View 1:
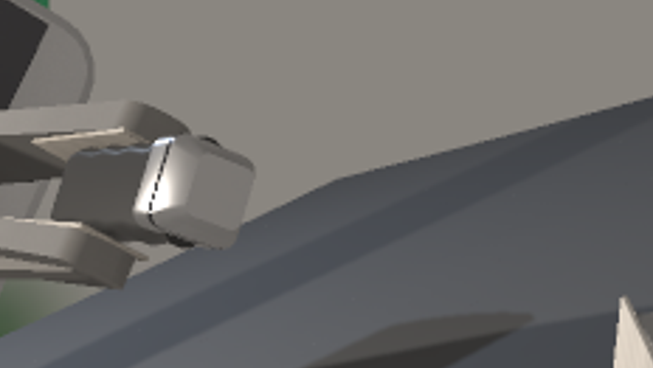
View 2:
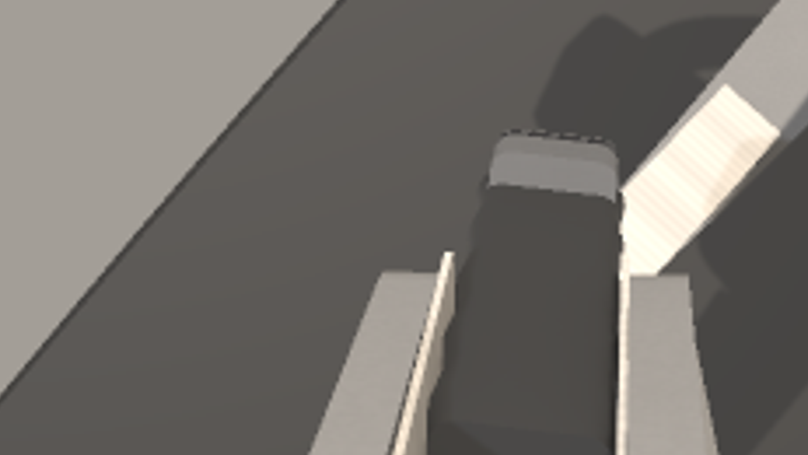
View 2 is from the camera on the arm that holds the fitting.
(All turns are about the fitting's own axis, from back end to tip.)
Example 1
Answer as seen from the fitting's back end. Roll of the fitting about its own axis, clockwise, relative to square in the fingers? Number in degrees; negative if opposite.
7.1

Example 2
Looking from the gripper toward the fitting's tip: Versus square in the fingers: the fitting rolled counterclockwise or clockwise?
clockwise

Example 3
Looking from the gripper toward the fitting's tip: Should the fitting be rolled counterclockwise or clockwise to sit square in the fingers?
counterclockwise

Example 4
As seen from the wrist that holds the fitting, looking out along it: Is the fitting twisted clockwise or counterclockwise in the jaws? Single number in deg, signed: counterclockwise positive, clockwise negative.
-7.1

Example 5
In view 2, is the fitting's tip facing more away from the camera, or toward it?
away
